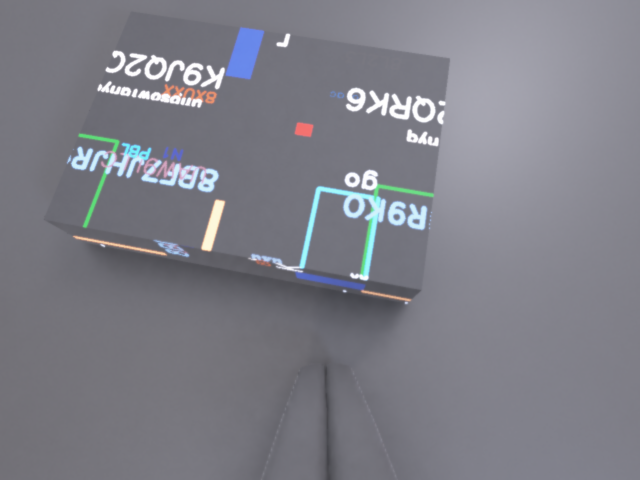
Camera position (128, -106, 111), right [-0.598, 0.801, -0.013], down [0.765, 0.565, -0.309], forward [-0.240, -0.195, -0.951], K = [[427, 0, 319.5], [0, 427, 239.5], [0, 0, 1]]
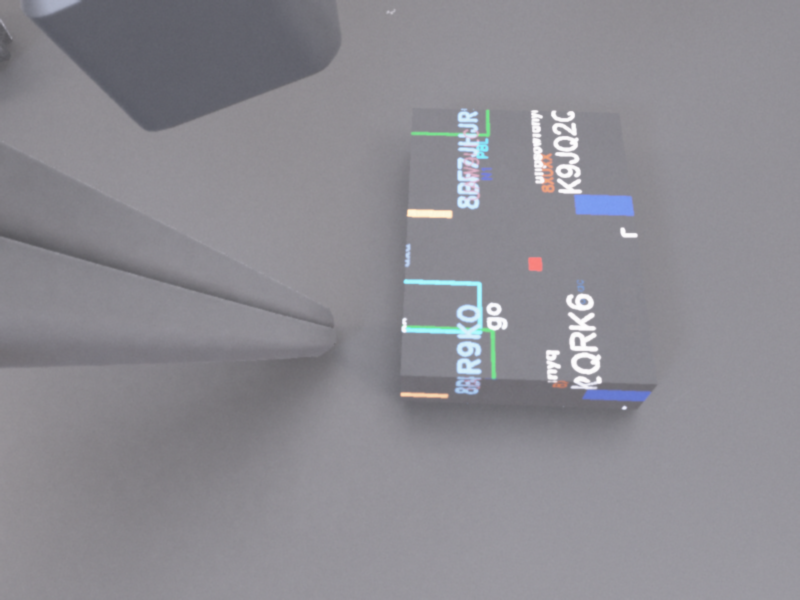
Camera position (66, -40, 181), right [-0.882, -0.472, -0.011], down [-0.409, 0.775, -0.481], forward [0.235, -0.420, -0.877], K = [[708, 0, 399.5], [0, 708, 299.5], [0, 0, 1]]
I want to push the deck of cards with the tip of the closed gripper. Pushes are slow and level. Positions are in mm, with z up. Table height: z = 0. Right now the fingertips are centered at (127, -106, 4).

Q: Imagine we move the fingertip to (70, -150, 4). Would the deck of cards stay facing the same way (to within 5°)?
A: No.

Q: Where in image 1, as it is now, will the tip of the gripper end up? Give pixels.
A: (322, 116)

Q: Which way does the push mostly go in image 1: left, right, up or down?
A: up

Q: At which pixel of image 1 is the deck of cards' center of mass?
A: (263, 152)

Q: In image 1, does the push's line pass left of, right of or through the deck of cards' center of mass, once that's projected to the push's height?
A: Right of it

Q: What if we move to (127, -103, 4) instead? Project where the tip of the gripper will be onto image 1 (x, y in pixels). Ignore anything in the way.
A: (336, 381)
